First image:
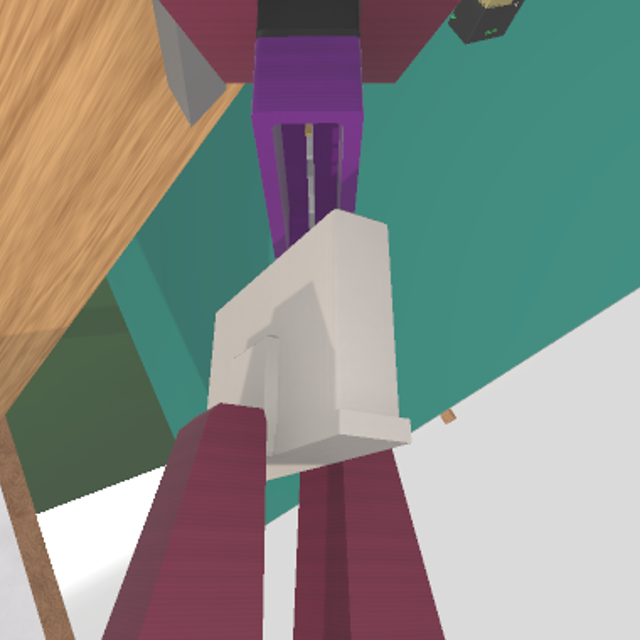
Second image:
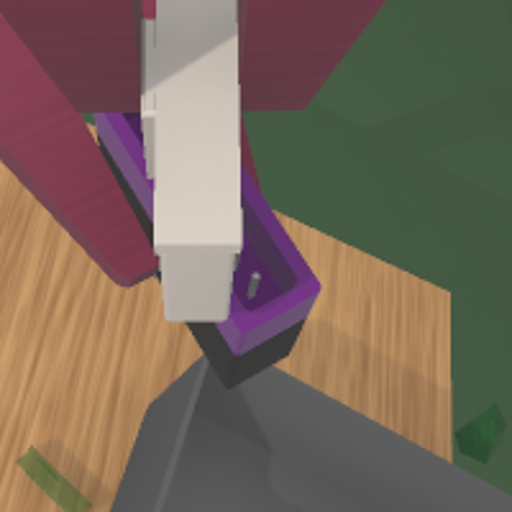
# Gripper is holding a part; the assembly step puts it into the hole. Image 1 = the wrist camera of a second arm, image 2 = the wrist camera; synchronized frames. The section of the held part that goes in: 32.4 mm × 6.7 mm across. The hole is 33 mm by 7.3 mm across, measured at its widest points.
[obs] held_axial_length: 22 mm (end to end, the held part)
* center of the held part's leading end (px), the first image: (289, 274)
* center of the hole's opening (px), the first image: (310, 205)
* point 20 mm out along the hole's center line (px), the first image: (310, 364)
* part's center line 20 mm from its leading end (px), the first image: (284, 445)
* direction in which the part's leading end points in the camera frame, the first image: [0.01, -0.87, 0.49]
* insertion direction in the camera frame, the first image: [0.00, -0.89, 0.45]
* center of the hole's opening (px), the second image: (202, 185)
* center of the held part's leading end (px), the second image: (195, 182)
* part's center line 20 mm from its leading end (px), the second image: (196, 77)
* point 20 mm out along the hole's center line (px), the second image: (209, 96)
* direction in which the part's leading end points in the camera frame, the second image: [0.03, 0.28, 0.96]
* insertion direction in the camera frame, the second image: [0.01, 0.25, 0.97]
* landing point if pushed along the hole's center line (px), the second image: (193, 212)
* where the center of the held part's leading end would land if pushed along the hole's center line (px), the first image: (290, 215)

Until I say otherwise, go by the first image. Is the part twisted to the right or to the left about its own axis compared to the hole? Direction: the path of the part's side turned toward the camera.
right

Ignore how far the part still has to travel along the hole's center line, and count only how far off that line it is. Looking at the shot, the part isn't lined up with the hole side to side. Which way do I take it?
Right

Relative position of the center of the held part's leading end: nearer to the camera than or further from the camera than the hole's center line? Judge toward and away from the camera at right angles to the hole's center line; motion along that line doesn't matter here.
further

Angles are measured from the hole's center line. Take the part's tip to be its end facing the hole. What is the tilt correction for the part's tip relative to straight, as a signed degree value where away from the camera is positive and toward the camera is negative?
-2°

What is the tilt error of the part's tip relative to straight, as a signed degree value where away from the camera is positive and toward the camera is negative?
+2°
